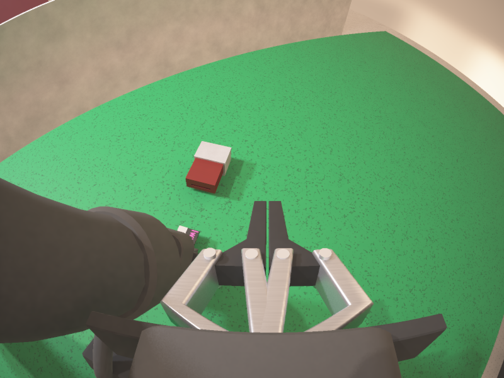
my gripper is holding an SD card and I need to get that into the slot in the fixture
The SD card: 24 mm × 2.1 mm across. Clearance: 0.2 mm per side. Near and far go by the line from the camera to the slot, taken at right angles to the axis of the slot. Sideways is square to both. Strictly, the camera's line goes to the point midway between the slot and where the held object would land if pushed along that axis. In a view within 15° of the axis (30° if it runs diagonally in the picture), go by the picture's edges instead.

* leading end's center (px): (189, 228)
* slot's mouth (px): (200, 187)
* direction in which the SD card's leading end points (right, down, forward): [0.24, -0.74, 0.62]
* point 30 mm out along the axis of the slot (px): (192, 207)
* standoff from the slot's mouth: 57.6 mm
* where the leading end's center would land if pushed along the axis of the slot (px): (206, 188)
